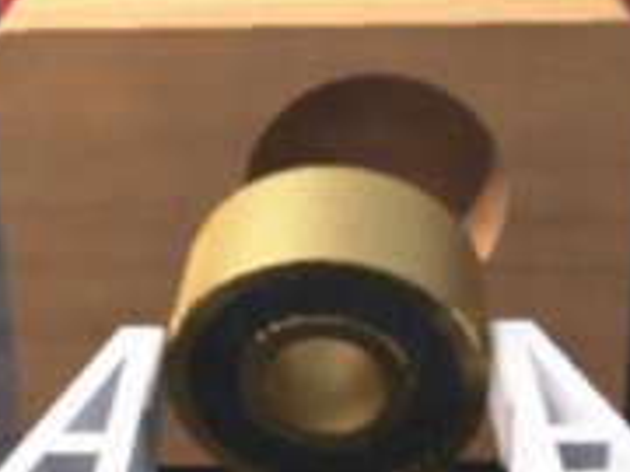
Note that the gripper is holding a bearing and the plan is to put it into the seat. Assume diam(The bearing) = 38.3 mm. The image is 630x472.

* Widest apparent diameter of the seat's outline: 264 px
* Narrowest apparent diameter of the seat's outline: 238 px
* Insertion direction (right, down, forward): [-0.02, -0.35, 0.94]
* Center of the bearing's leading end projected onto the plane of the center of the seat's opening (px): (333, 196)
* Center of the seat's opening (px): (375, 197)
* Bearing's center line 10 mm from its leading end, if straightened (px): (337, 331)
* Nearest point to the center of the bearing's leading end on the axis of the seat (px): (384, 292)
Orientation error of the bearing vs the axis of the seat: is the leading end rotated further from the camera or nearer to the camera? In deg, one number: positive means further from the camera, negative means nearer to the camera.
-10
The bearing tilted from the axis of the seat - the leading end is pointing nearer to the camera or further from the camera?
Nearer
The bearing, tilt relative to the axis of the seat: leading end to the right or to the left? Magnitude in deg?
Right, 6 deg
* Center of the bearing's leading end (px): (336, 291)
